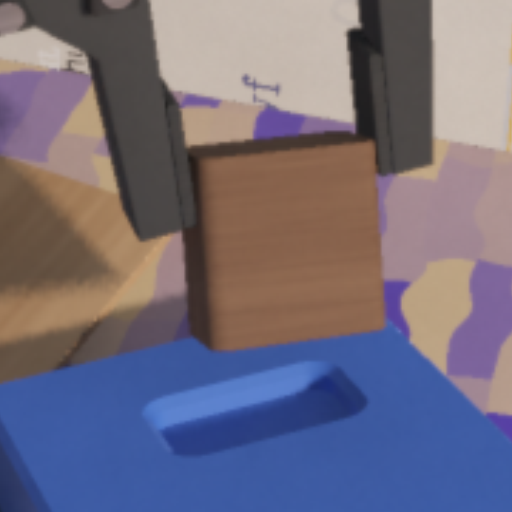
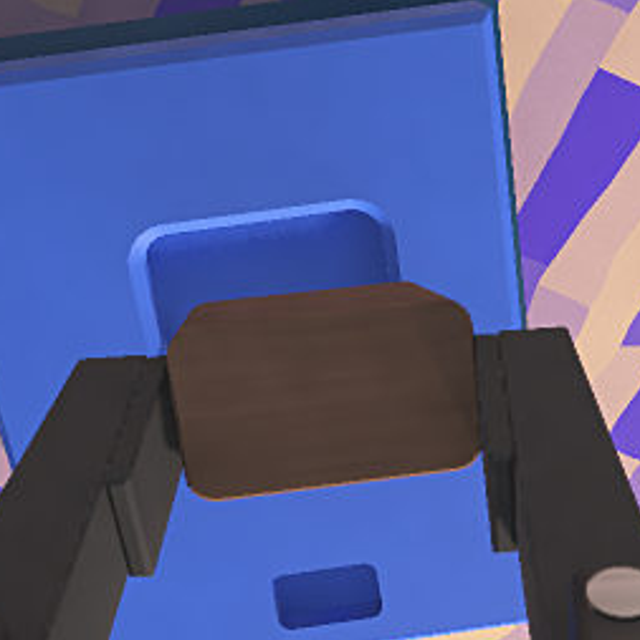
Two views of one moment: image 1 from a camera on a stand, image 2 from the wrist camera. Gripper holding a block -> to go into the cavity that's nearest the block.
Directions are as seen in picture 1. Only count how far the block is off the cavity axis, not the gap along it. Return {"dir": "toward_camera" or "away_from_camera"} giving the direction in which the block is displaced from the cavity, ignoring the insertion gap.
{"dir": "toward_camera"}
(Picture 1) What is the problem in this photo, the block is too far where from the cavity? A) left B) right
B
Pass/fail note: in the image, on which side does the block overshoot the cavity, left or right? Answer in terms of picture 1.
Right
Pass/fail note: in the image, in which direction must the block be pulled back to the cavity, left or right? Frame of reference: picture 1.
Left
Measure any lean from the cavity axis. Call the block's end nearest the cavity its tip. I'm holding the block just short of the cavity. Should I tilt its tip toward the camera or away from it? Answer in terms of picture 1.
Away from the camera.
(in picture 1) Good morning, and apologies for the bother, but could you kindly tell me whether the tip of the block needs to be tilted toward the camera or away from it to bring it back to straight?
Away
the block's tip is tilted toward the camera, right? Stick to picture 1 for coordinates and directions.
yes
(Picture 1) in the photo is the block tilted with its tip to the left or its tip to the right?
left
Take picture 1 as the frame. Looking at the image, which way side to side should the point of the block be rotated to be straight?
Right
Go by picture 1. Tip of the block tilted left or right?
Left
